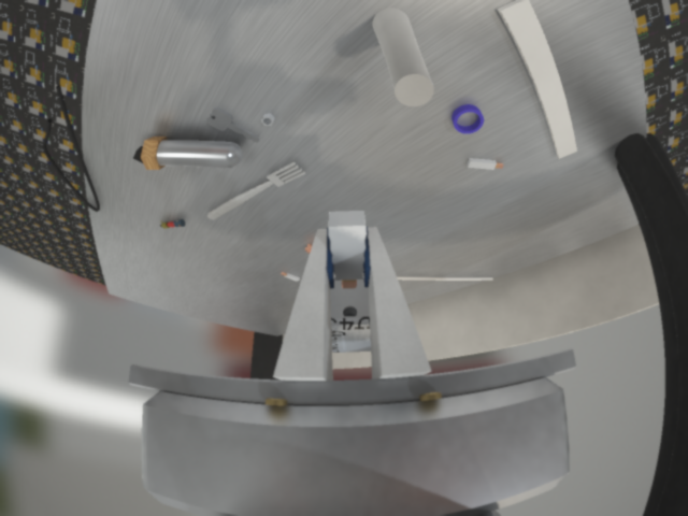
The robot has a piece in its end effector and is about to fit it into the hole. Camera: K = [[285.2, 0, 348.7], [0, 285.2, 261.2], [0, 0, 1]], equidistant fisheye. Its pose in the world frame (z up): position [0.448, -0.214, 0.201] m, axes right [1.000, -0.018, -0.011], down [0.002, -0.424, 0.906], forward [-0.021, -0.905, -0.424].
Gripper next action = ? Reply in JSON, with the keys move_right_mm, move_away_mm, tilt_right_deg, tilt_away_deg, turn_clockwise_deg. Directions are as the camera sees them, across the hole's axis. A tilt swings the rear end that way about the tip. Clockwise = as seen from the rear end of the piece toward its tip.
{"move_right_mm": 0.0, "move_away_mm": 0.1, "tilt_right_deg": 0, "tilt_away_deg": 4, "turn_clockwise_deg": 0}
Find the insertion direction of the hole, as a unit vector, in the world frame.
[0.00, -0.99, 0.14]
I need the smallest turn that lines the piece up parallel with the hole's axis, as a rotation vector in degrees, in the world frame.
[-4, 0, 0]
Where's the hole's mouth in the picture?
(350,312)
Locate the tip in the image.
(349,284)
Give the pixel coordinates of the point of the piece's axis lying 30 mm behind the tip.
(347,238)
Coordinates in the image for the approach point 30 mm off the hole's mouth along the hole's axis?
(348,278)
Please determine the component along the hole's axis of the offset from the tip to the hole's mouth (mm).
26 mm
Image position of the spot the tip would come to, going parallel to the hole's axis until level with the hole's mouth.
(350,312)
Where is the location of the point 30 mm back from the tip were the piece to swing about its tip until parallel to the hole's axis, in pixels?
(347,231)
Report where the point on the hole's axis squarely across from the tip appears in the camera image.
(349,284)
